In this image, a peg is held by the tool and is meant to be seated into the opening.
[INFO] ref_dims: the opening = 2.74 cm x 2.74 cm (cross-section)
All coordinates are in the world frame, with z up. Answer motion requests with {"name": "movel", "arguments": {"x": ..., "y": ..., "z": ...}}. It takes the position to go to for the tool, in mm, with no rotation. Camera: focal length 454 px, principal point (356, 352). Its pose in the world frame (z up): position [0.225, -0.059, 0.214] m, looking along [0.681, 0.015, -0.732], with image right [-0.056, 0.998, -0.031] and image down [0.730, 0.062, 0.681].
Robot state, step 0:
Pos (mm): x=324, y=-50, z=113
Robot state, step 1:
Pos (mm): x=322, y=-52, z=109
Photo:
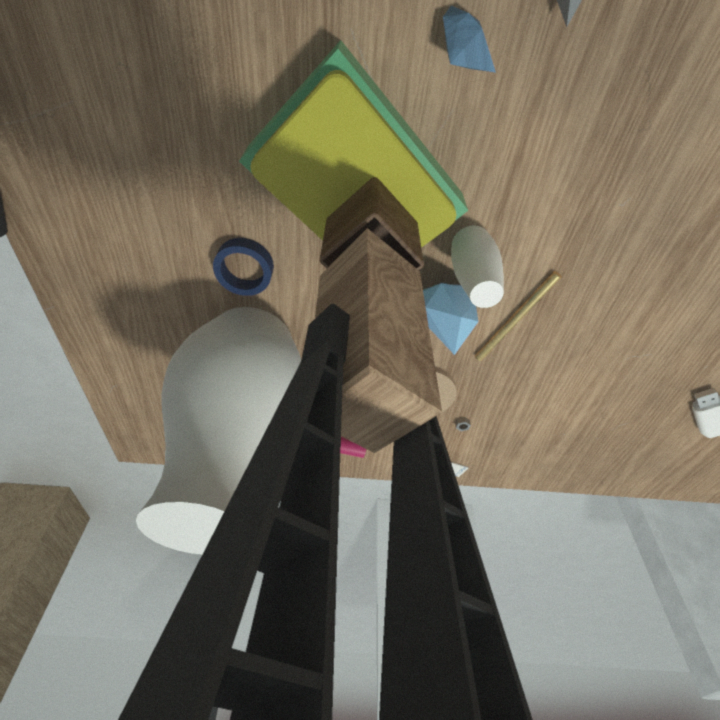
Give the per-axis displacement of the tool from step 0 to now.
x=-2, y=-2, z=-4
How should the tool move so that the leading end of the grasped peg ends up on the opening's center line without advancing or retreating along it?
{"name": "movel", "arguments": {"x": 321, "y": -51, "z": 109}}
